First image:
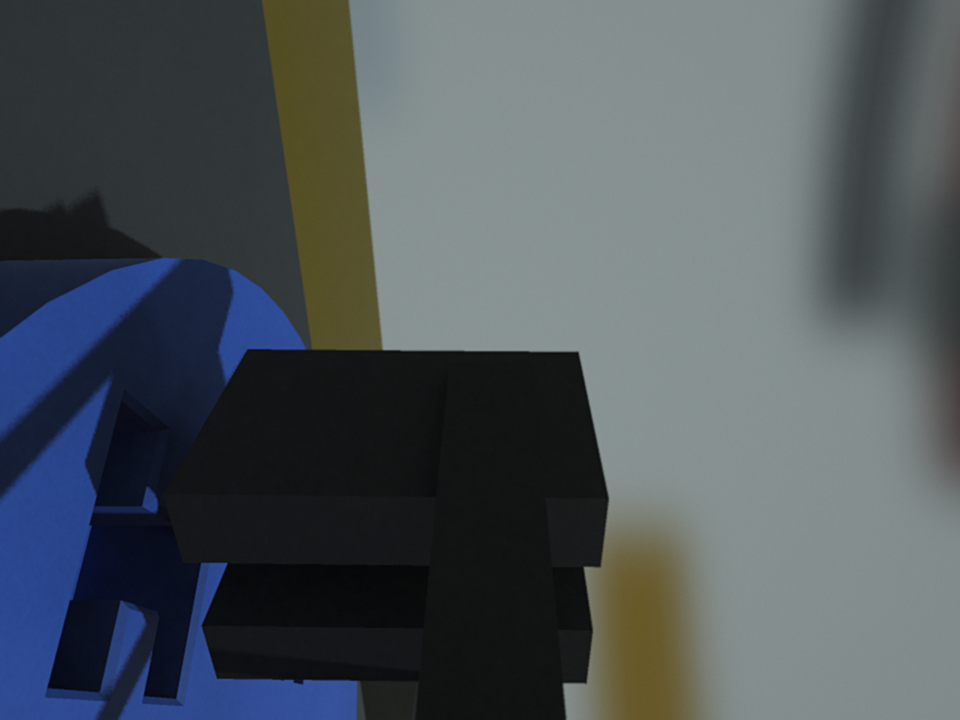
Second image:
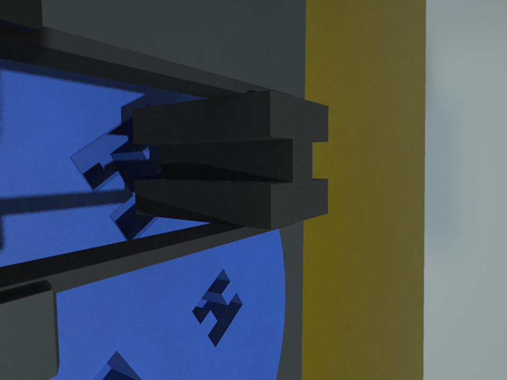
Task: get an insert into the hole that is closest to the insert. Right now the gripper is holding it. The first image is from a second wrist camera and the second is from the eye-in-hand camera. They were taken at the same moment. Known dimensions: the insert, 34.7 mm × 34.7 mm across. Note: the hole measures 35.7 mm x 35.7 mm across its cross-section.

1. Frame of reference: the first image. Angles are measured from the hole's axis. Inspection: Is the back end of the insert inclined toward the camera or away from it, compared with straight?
The back end is inclined 2° away from the camera.

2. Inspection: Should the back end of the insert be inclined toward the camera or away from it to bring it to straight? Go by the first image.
The back end should be inclined 2° toward the camera.

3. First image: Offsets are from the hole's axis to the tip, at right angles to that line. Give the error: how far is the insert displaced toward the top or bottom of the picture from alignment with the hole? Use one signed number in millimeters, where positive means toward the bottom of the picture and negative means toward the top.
-8 mm

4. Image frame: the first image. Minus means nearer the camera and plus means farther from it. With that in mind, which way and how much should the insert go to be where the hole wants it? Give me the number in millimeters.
-3 mm

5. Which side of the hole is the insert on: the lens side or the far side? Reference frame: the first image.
the far side

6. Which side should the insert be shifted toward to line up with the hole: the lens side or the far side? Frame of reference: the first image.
the lens side

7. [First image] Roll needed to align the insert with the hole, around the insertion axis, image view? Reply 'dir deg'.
ccw 32

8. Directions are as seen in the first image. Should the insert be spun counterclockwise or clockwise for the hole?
Counterclockwise

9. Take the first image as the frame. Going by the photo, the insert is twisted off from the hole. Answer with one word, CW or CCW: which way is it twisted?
CW
